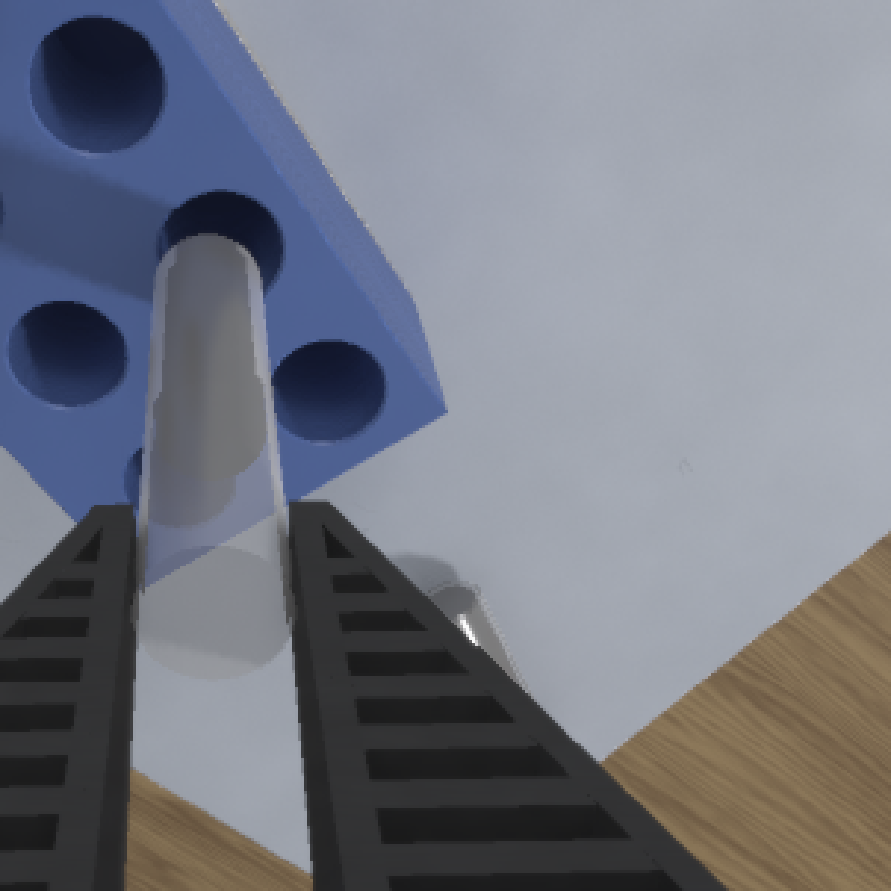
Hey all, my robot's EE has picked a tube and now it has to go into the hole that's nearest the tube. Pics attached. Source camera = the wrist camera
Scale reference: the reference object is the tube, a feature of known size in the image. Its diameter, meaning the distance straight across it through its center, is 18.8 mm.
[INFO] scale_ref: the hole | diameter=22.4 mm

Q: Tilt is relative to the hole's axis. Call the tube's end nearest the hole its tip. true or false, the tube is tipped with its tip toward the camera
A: false
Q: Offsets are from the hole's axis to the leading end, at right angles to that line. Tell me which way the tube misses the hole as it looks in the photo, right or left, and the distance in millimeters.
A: Left, 2.4 millimeters
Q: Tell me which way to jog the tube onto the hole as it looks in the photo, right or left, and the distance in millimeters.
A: Right, 2.4 millimeters
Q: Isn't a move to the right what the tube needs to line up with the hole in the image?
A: Yes
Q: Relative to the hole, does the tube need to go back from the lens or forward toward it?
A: Forward toward the lens, 3.5 mm.
